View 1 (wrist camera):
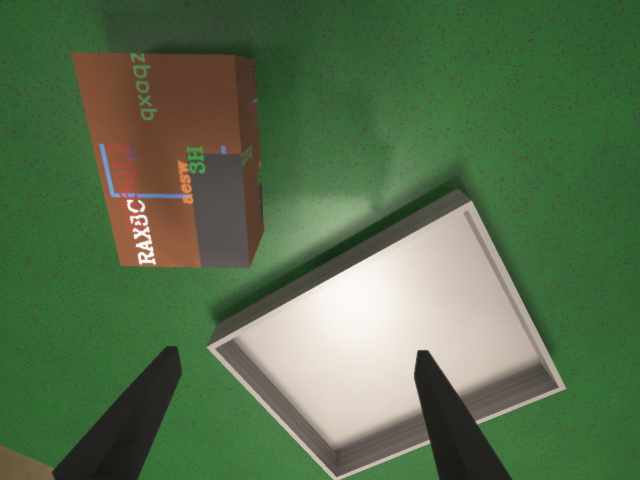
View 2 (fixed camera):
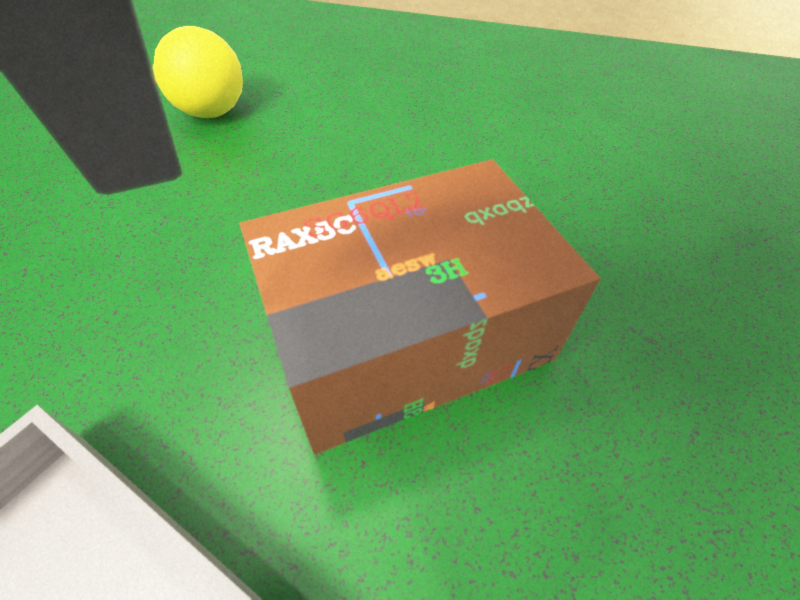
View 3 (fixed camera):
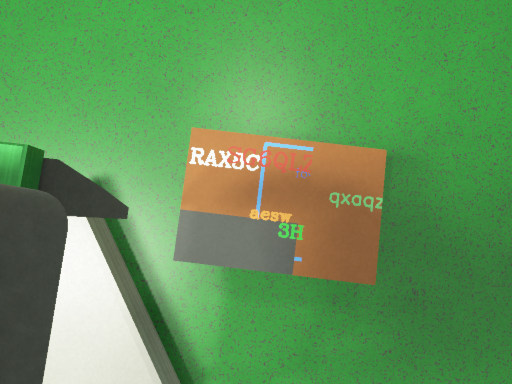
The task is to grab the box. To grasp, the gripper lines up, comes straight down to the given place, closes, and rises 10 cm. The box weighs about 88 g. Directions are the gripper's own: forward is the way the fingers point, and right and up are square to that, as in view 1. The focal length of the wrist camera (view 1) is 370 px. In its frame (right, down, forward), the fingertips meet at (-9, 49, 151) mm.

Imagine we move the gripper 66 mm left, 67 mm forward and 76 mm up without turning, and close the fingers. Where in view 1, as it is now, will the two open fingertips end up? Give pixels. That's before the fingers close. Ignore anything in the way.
(72, 141) and (267, 143)

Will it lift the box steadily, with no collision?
Yes

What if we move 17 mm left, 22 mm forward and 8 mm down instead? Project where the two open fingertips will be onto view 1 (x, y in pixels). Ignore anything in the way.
(164, 339) and (367, 342)

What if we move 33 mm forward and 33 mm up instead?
(195, 250) and (407, 253)

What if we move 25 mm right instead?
(241, 360) and (477, 364)

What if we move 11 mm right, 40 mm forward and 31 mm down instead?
(235, 352) and (414, 355)
